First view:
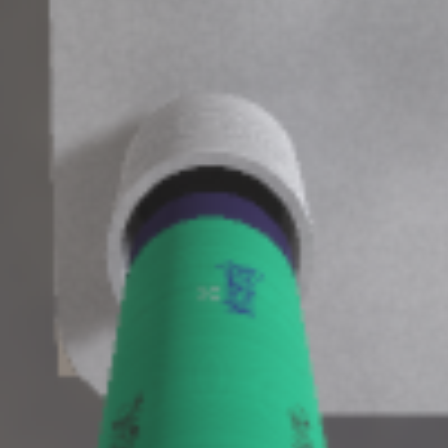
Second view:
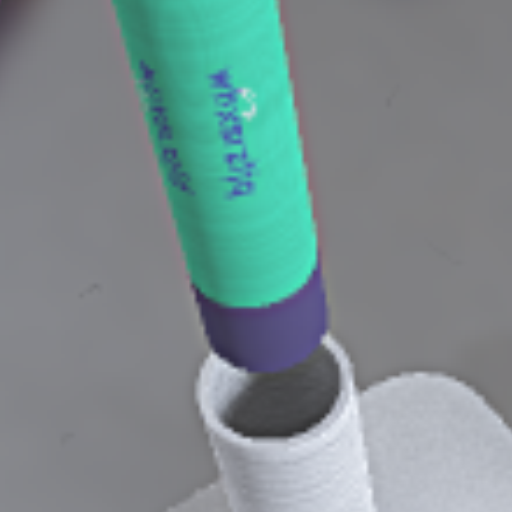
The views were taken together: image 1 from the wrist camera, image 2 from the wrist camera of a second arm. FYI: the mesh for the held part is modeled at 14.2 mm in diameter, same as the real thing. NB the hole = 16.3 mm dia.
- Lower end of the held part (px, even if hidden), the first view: (210, 271)
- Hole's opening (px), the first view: (210, 254)
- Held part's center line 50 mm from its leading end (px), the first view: (211, 424)
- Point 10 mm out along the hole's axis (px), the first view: (210, 277)
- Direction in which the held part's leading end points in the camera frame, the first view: [-0.01, -0.22, 0.98]
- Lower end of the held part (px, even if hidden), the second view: (268, 326)
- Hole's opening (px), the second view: (275, 383)
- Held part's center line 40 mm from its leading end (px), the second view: (211, 74)
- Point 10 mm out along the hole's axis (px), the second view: (263, 335)
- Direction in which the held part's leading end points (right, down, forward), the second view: [0.05, 0.53, 0.85]
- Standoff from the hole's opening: 11.0 mm
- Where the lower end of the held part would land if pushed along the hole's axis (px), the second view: (280, 380)
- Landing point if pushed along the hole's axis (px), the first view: (210, 246)
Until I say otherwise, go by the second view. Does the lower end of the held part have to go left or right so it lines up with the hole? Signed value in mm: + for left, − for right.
+0.7
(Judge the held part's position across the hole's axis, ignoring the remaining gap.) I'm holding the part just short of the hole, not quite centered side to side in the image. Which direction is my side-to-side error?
Rightward.
